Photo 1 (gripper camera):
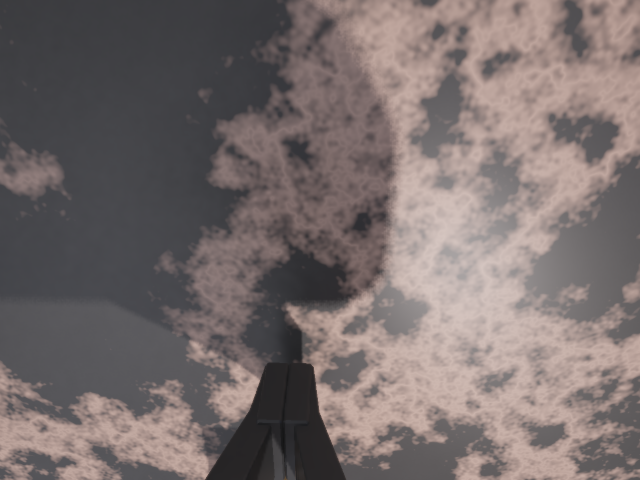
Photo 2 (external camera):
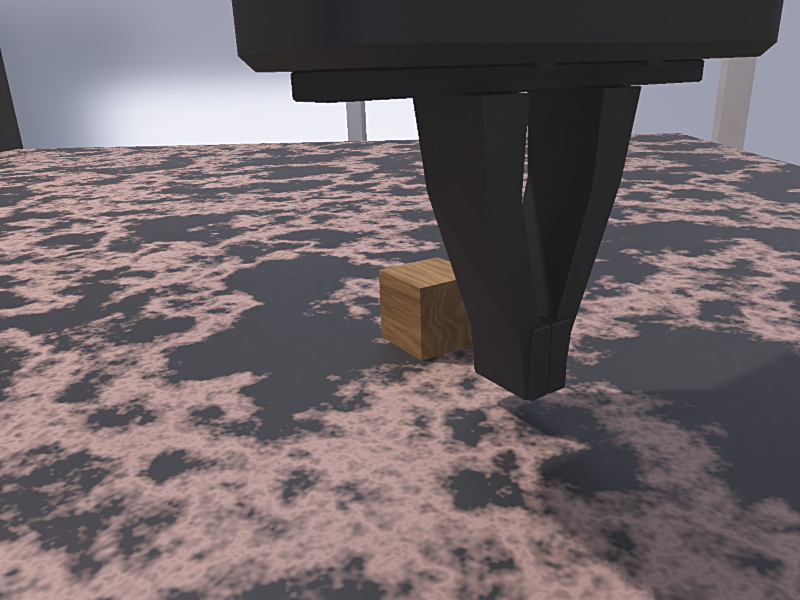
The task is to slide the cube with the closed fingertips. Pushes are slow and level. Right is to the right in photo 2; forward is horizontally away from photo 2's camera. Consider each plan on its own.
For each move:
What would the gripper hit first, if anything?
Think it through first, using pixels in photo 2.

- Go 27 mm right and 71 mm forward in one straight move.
Path of the gripper's tip: [518, 378] to [553, 293]
Height above the table: 10 mm to 10 mm
Nothing is in the way.
Answer: Nothing

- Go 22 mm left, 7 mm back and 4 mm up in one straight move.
Path of the gripper's tip: [518, 378] to [442, 380]
Height above the table: 10 mm to 14 mm
Nothing is in the way.
Answer: Nothing

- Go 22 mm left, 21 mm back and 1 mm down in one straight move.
Path of the gripper's tip: [518, 378] to [448, 423]
Height above the table: 10 mm to 9 mm
Nothing is in the way.
Answer: Nothing
